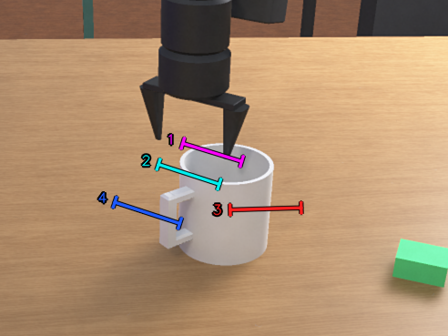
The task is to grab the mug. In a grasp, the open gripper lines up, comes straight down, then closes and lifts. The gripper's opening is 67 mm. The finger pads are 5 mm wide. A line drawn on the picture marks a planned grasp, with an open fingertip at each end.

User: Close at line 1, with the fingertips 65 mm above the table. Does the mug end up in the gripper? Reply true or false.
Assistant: false
